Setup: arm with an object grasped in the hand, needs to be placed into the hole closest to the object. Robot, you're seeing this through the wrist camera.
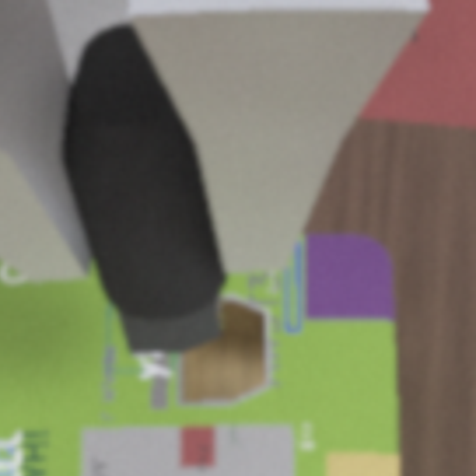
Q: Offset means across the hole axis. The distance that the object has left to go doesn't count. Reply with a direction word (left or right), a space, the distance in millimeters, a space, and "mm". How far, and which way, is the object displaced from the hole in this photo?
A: left 4.1 mm
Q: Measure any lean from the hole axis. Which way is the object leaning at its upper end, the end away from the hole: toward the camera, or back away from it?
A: Back away from it
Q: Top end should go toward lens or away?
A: toward
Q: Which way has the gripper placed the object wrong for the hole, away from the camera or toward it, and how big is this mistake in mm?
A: Away from the camera, 1.0 mm.
